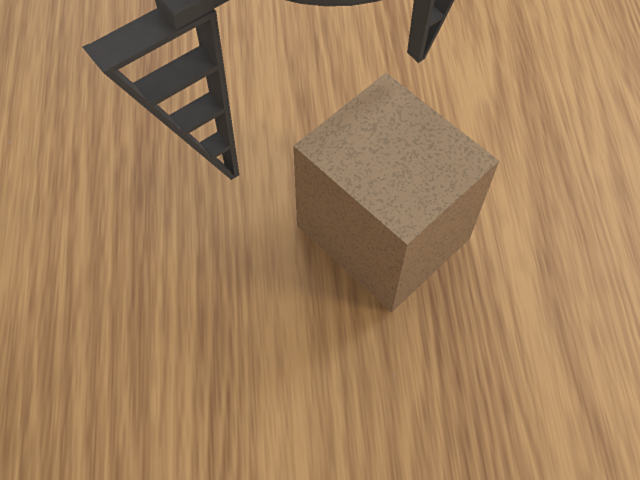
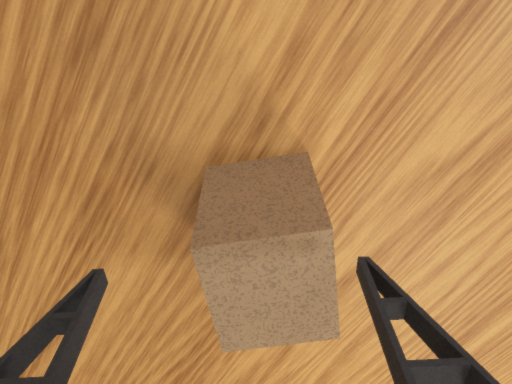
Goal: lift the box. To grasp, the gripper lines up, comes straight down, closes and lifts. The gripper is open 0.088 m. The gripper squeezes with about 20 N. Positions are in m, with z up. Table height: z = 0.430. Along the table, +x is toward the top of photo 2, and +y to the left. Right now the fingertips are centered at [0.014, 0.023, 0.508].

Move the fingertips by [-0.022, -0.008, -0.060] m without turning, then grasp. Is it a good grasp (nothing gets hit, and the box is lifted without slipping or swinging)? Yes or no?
Yes

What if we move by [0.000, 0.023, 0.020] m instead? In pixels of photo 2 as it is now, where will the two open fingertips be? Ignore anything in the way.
[9, 324] and [298, 311]

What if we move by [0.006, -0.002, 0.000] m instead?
[109, 262] and [366, 251]

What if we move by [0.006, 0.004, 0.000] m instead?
[89, 263] and [346, 251]

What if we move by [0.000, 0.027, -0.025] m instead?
[59, 233] and [276, 223]

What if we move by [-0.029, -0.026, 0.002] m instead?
[187, 335] and [414, 324]

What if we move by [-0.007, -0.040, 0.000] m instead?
[220, 289] and [463, 278]

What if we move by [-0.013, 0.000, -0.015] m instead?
[124, 273] and [343, 263]
